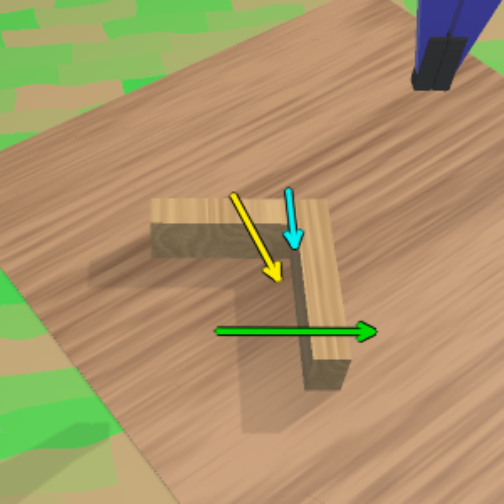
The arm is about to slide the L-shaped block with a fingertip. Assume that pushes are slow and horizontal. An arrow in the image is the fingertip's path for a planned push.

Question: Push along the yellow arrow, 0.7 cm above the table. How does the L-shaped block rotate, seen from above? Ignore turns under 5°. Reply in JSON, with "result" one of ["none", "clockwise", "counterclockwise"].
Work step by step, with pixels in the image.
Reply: The push goes from (233, 195) to (278, 278).
In the image, it goes mostly down.
The center of mass is at (274, 263). Projected to the push's height, it's at (272, 271).
The push's line passes through the center of mass.
Pushing down, through the center of mass, slides it with almost no turn.
Answer: {"result": "none"}
